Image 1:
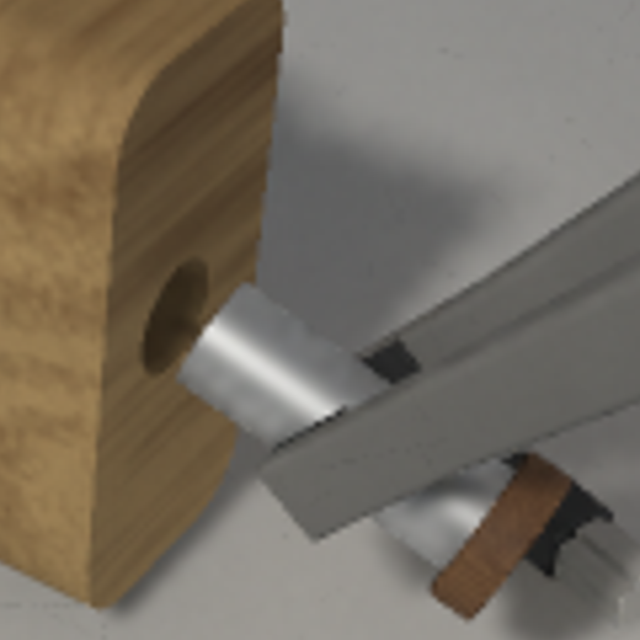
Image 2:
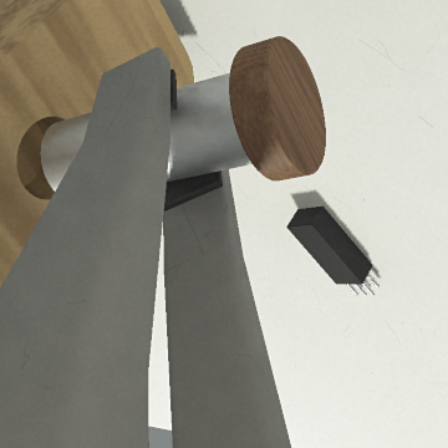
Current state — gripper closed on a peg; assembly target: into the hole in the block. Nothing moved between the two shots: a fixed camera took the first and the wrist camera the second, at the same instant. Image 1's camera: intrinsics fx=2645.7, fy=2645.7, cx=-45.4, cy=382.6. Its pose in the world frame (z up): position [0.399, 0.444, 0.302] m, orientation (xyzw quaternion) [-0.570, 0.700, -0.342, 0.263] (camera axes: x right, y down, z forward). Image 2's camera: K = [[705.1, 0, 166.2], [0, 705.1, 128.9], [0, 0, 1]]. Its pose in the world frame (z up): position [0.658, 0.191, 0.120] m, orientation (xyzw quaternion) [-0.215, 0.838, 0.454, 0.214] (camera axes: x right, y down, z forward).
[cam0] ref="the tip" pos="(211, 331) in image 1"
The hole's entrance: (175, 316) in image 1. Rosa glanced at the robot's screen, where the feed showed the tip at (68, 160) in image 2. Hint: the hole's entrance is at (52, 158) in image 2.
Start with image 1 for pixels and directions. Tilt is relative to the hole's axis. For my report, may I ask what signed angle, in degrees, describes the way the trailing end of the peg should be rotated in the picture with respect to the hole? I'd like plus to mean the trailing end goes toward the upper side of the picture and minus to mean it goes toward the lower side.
+12°

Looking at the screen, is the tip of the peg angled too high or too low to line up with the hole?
Too high

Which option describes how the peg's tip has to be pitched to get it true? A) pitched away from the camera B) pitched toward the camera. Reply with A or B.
A

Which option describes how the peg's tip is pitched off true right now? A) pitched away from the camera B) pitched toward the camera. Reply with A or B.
B
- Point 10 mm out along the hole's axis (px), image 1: (232, 340)
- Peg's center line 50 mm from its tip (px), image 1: (486, 526)
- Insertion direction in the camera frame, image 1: [-0.82, -0.37, 0.44]
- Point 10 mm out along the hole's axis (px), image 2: (79, 162)
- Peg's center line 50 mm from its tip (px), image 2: (268, 111)
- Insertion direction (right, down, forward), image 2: [-0.71, -0.07, 0.70]
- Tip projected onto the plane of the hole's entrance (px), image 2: (52, 157)
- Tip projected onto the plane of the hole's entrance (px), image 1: (175, 316)
